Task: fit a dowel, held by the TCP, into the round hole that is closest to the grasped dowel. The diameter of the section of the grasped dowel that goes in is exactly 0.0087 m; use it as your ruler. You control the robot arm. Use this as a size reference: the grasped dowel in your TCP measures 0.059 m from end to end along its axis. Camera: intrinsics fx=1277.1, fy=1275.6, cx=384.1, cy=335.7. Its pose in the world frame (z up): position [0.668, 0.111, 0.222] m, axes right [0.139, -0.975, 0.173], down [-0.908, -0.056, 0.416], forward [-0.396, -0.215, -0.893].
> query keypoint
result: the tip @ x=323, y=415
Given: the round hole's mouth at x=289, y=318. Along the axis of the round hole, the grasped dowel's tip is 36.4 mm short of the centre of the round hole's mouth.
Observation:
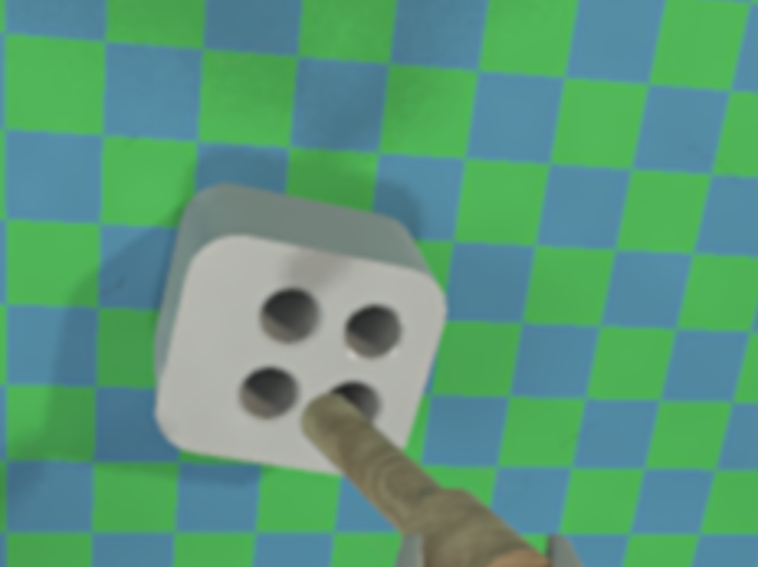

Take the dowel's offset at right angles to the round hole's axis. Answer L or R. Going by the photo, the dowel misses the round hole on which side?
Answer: R
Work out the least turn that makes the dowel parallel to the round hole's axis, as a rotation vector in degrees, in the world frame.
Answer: [-15, -6, 0]
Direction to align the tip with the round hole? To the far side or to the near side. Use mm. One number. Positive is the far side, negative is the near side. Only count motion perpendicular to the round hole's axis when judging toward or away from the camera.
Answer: -1
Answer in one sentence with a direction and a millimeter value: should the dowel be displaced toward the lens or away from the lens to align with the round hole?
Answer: It should be displaced 1 mm toward the lens.
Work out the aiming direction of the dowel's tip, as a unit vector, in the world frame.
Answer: [-0.10, 0.26, -0.96]
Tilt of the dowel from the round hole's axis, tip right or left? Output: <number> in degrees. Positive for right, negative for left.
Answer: -16
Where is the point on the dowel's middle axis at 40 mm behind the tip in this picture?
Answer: x=441, y=528
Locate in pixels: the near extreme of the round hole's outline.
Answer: x=282, y=292
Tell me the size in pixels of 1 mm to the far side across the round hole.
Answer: 4.9
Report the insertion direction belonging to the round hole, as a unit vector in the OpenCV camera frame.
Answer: [-0.17, -0.42, 0.89]
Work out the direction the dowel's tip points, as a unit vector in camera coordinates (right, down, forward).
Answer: [-0.43, -0.32, 0.84]
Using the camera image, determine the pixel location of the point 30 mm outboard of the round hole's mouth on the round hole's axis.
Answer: x=309, y=392
